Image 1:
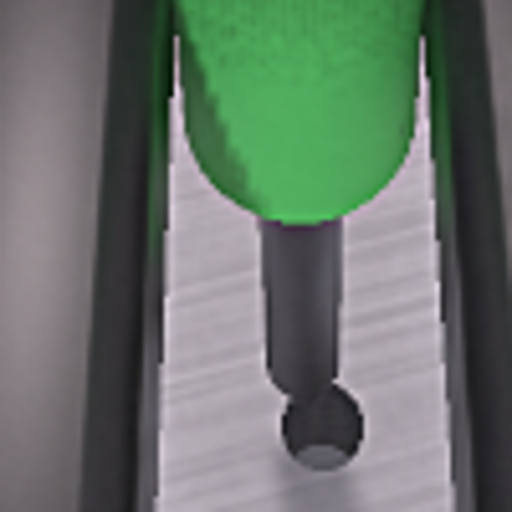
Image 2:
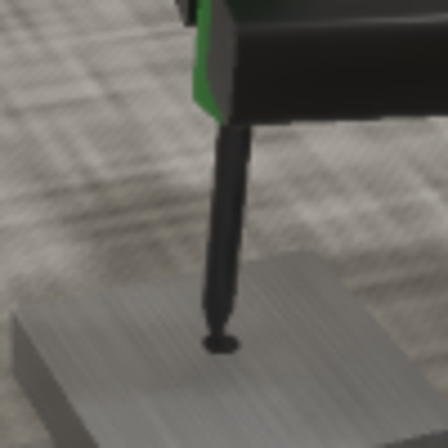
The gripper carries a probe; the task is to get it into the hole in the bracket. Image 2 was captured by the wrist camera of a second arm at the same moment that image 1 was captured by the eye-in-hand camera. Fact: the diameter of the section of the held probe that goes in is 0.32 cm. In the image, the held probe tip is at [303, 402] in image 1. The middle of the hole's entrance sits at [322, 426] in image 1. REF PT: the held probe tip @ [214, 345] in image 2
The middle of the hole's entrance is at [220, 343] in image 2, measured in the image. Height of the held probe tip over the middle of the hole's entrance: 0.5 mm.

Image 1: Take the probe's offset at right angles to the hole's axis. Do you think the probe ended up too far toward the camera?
No
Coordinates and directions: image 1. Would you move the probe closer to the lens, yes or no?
Yes
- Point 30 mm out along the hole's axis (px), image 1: [324, 92]
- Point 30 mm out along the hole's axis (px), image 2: [247, 65]
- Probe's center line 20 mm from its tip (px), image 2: [231, 165]
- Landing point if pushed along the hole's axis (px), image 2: [214, 349]
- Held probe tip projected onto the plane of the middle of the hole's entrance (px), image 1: [303, 406]
